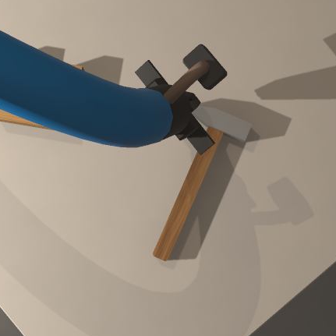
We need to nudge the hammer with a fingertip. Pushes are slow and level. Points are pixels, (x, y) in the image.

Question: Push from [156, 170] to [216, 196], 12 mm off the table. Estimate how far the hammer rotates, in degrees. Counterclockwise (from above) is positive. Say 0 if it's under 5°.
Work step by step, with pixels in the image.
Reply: In the image, it goes mostly right.
The center of mass is at [217, 130].
The push's line passes below the center of mass.
Pushing right, below the center of mass, turns it counterclockwise.
Answer: 33
